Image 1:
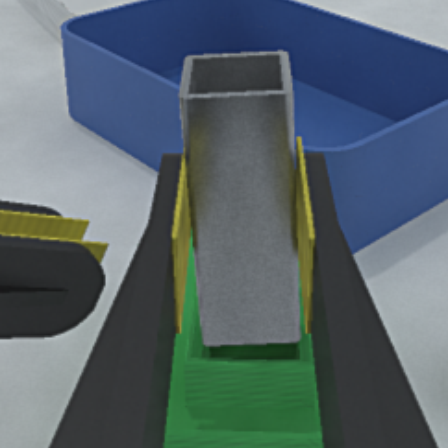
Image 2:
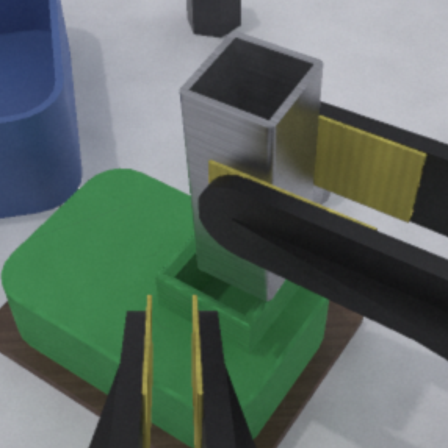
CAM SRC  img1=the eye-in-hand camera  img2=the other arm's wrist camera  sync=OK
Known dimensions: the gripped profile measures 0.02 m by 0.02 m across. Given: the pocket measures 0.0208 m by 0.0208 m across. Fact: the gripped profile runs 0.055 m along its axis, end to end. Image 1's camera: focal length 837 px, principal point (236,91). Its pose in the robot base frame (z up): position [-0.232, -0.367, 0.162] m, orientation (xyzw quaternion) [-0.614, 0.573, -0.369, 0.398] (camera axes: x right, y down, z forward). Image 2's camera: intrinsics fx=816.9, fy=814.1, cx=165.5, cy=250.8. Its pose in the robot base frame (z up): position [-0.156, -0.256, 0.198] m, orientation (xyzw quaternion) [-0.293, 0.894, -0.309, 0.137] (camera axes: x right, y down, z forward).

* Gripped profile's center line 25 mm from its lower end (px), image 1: (244,211)
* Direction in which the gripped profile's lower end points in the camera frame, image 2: [0.09, 0.60, 0.80]
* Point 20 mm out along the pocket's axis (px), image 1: (252,244)
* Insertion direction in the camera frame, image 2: [0.06, 0.63, 0.77]
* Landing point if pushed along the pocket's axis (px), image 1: (250,338)
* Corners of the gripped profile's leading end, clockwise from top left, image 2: (238,210), (311,242), (269,303), (194,267)
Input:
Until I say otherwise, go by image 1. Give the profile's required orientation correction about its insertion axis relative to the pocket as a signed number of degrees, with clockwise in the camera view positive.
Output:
2°
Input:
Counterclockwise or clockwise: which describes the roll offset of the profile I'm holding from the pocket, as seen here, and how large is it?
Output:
Counterclockwise, 2°.
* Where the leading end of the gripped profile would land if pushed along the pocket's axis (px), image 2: (252,273)
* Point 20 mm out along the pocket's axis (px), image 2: (232,208)
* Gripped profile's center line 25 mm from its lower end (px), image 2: (252,185)
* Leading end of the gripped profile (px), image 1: (250,311)
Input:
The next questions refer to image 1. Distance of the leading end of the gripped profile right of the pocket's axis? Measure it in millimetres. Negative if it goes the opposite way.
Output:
-0.2
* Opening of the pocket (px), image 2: (232,262)
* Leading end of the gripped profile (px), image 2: (253,254)
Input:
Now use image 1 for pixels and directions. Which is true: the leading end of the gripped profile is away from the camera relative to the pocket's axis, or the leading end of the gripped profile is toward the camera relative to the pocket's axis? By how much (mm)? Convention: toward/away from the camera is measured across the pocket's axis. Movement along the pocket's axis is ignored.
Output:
5.9 mm toward
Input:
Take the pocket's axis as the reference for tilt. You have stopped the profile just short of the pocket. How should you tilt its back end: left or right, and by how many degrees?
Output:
Right, 3°
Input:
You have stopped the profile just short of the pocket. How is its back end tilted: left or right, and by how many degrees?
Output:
Left, 3°
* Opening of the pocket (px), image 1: (251,320)
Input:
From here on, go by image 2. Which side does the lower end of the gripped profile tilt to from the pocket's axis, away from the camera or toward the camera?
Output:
Away
